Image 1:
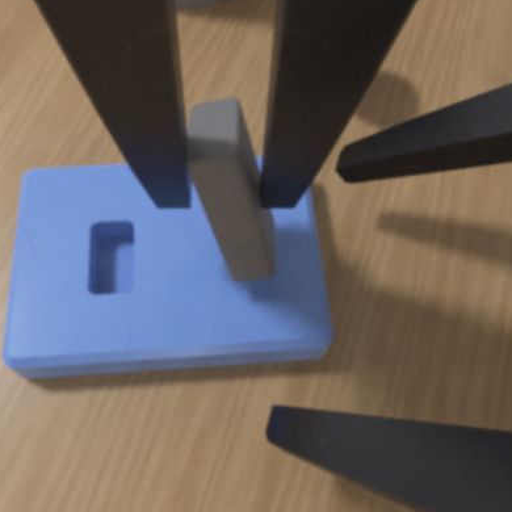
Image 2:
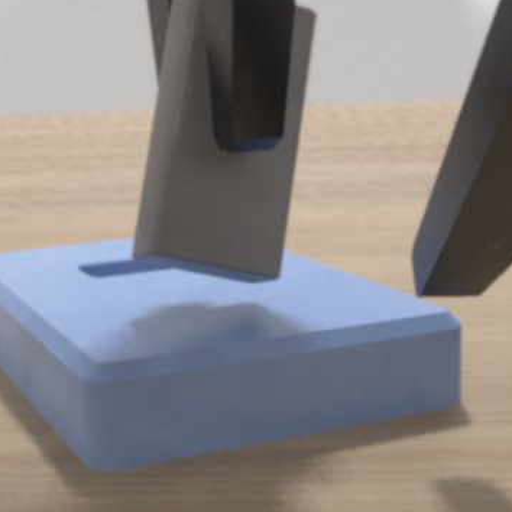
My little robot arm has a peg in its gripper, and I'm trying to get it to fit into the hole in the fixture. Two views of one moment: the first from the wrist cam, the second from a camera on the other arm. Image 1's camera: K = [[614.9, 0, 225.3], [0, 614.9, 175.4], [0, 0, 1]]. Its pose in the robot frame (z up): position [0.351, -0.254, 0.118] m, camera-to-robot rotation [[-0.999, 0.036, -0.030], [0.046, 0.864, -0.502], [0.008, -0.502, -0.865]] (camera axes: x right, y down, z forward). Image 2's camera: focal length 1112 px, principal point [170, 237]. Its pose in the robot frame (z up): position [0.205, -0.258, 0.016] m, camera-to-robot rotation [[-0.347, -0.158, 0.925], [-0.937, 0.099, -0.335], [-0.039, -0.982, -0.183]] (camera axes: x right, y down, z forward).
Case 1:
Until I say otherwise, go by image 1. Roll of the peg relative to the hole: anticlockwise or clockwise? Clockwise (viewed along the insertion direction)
clockwise
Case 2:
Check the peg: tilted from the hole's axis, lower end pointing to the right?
yes
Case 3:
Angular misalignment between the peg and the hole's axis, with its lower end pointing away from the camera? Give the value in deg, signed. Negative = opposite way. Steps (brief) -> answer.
Lower end at [253, 249]
30 mm back along its center line: [221, 156]
If it were straight, that would be at [261, 187]
The difference has a component of 41.2 px further from the camera
At about 4.37 px/mm, that's 41.2 / 4.37 = 9.4 mm
Its rear end leans asin(9.4 / 30) = 18° that way, so its lower end points nearer to the camera
Final answer: -18
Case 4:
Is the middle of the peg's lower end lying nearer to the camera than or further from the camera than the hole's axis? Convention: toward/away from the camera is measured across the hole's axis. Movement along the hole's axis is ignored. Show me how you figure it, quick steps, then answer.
Image 1: lower end at [253, 249], hole at [111, 256]
Image 2: lower end at [204, 270], hole at [139, 265]
Let g be the gap along the axis, d the offset away from image 1's camera, and s the offset to the right in image 1
s ≈ 33.8 mm
In image 1 it looks -10.9 mm out along the axis: 0.42 g + 0.88 d - 0.24 s = -10.9
In image 2 it looks -1.1 mm out along the axis: 0.98 g + 0.09 d - 0.19 s = -1.1
Solving: g = 6.0 mm, d = -6.0 mm
Final answer: nearer
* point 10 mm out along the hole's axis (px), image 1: [105, 239]
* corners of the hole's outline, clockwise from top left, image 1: [91, 222], [134, 220], [133, 291], [88, 294]
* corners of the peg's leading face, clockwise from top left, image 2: [131, 260], [152, 255], [279, 280], [251, 284]
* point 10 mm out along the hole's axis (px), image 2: [136, 204]
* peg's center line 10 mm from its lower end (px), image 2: [215, 197]
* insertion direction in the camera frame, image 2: [0.04, 0.98, 0.18]
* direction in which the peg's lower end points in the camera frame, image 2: [-0.15, 0.98, -0.15]
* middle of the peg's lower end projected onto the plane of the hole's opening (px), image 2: [206, 313]
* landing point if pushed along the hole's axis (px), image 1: [252, 258]
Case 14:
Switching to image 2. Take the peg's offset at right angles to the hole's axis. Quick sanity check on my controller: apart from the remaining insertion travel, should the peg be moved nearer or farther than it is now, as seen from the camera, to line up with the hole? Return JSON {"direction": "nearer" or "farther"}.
{"direction": "farther"}
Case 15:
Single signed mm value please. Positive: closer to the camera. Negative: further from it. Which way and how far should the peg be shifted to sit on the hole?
-33.0
